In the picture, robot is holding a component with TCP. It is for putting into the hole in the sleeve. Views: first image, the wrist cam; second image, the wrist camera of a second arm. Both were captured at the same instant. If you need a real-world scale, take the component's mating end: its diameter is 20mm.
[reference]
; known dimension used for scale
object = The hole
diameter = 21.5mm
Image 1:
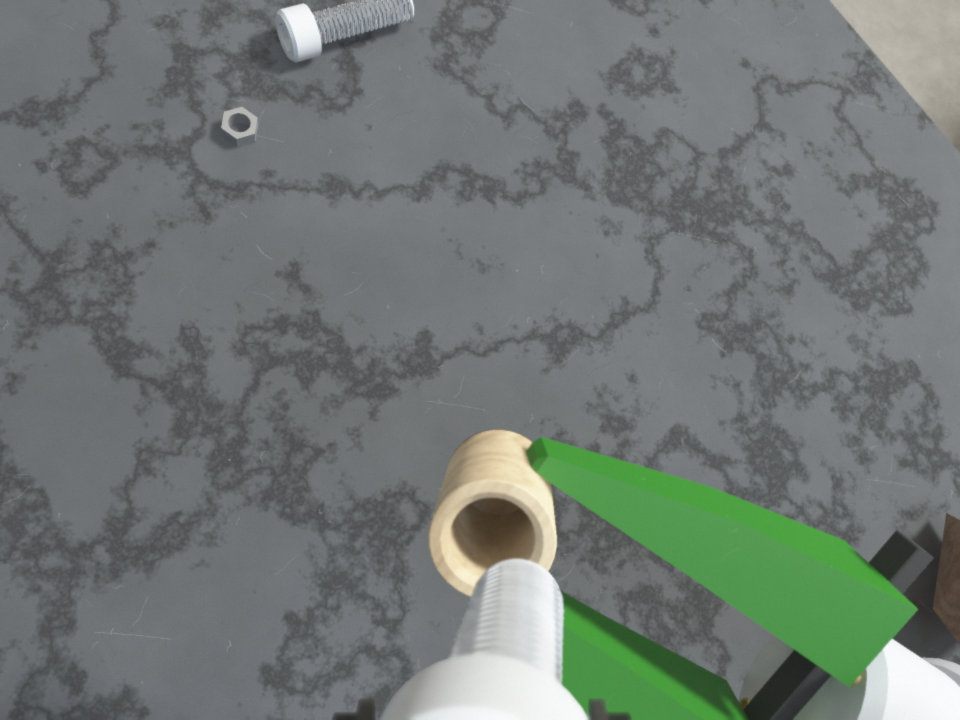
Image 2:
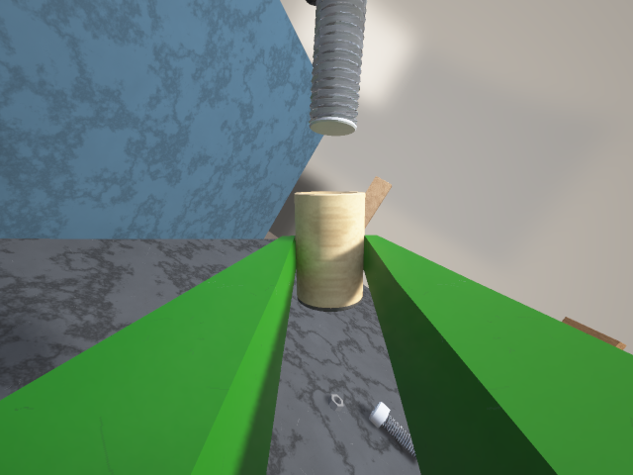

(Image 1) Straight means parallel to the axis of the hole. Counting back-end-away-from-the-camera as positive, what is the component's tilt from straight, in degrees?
-7 degrees
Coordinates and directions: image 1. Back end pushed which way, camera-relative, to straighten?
Away from the camera.
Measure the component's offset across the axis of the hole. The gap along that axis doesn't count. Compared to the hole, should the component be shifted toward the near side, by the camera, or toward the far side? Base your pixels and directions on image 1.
Toward the near side, 3 mm.
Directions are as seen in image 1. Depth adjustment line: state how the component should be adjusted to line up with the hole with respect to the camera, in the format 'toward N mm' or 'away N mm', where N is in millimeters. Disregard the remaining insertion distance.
toward 3 mm
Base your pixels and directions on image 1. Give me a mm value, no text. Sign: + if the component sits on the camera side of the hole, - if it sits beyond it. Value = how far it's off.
-3
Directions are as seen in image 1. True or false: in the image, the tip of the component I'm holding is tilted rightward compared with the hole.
True
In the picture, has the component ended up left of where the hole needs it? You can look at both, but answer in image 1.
No
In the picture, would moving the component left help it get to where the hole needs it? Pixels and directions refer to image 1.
Yes
